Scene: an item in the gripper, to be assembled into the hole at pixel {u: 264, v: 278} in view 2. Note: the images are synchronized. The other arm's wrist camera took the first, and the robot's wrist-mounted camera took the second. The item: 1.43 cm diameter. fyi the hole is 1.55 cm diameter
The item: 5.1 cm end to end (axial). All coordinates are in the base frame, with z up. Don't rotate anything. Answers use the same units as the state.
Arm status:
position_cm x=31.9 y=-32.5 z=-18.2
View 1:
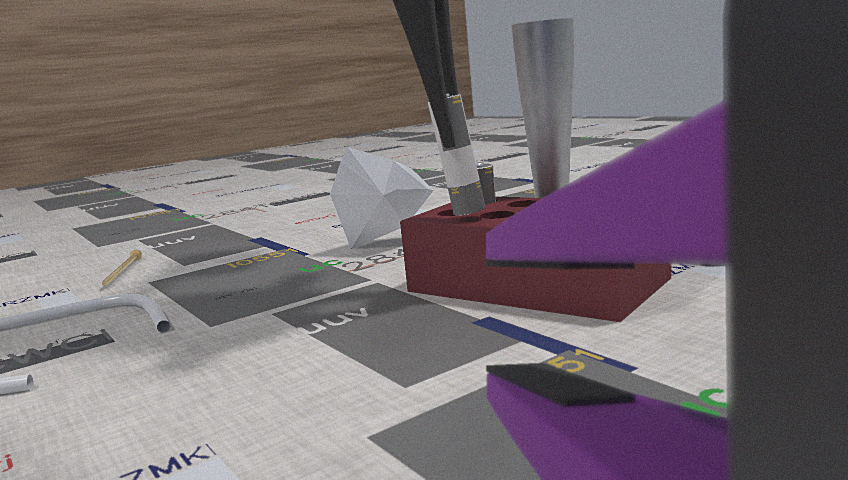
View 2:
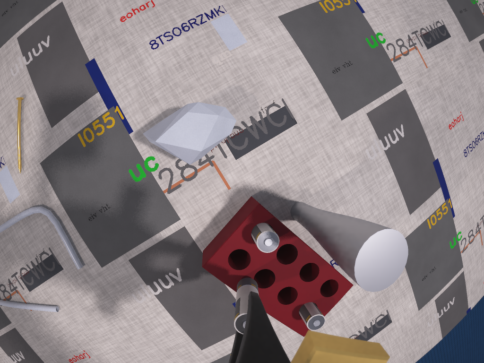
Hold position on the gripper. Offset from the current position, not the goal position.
x=0.0 y=0.0 z=0.0
